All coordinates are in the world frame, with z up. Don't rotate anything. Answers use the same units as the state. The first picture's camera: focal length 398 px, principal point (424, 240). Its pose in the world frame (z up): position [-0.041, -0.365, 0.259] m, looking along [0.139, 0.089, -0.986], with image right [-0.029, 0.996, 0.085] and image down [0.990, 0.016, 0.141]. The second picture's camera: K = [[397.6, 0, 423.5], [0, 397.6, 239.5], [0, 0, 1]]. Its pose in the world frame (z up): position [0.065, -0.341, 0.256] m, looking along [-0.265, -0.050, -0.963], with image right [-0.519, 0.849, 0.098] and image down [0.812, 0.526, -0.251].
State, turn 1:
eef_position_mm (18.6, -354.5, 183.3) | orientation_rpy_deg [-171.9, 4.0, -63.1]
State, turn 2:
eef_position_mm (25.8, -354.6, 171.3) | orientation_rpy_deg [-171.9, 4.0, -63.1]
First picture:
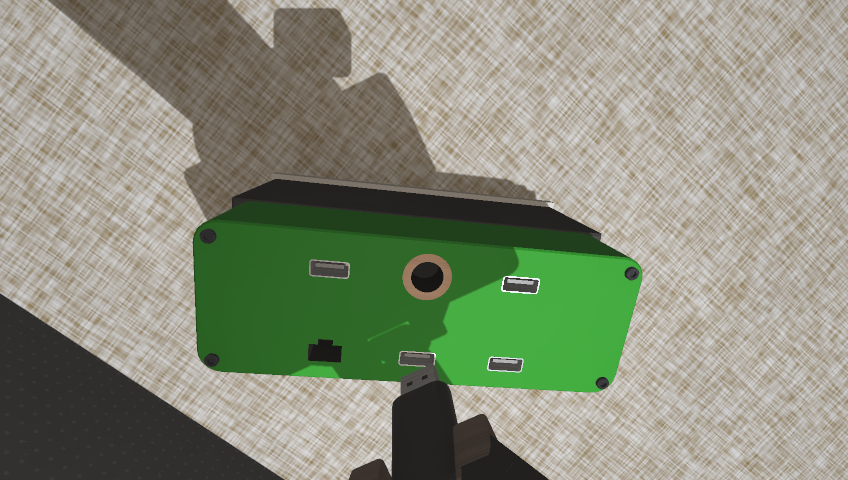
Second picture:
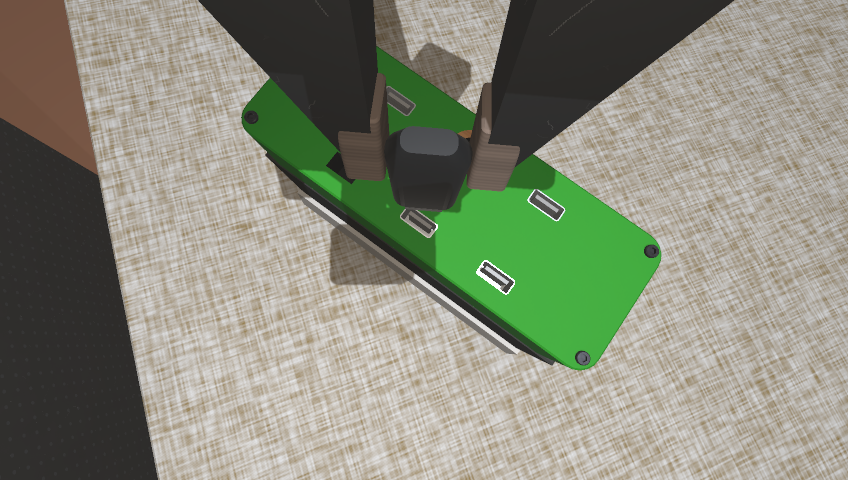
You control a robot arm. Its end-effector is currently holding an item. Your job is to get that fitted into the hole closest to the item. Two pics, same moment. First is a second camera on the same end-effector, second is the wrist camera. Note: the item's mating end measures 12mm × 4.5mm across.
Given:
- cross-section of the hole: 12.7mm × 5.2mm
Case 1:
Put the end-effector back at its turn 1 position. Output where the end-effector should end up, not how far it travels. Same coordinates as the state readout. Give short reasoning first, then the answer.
Now at (25.8, -354.6, 171.3)
Move by (-7.2, 0.1, 12.0)
x: 25.8 - 7.2 = 18.6
y: -354.6 + 0.1 = -354.5
z: 171.3 + 12.0 = 183.3
Answer: (18.6, -354.5, 183.3)

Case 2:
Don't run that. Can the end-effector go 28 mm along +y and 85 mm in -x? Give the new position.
(-59.2, -326.6, 171.3)

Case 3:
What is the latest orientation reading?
[-171.9, 4.0, -63.1]

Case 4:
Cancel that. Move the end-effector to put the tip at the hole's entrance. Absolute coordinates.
(27.1, -354.2, 156.2)
